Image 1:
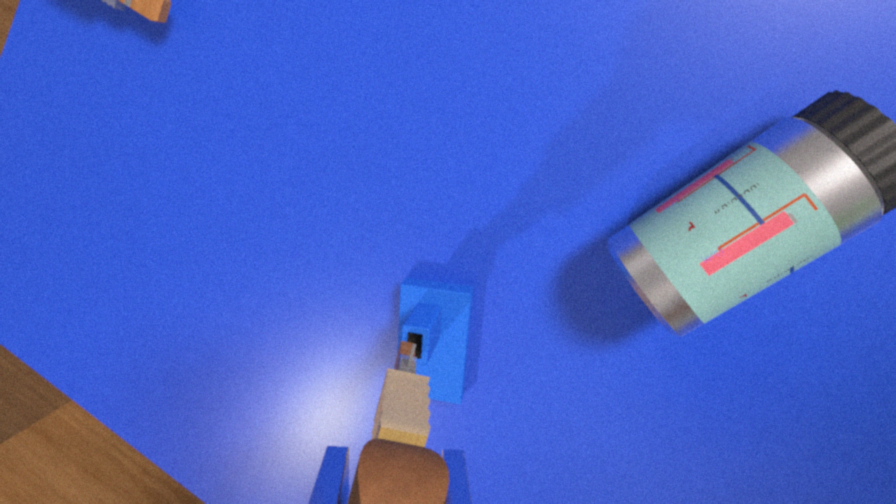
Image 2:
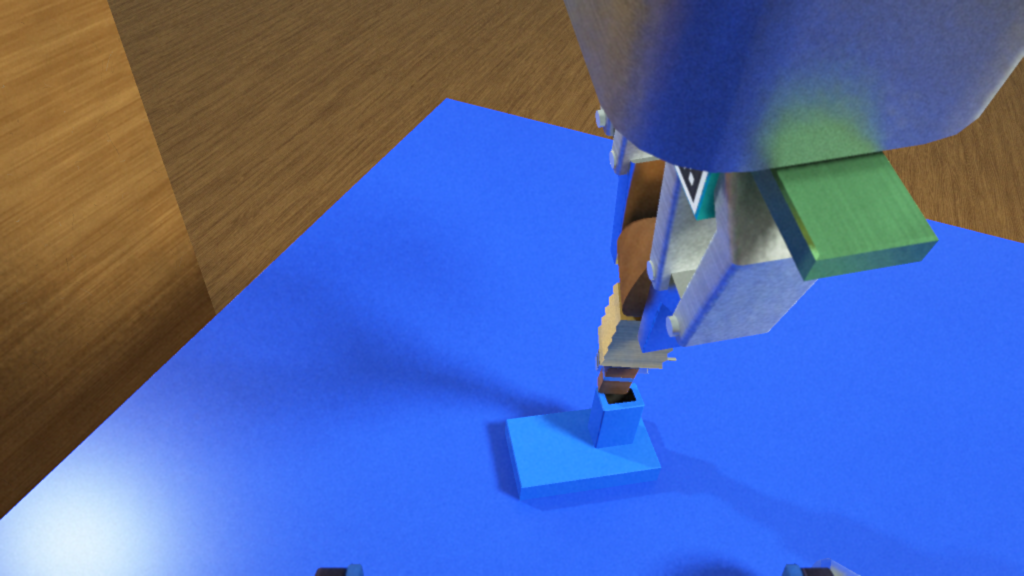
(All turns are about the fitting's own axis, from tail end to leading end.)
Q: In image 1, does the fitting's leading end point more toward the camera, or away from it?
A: away

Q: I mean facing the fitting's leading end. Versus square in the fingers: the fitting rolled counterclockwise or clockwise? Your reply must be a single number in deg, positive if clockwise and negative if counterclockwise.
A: -11

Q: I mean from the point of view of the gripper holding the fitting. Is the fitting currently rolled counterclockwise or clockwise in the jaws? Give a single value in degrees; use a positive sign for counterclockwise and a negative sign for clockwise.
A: -11

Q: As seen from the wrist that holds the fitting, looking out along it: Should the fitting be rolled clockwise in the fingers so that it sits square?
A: no
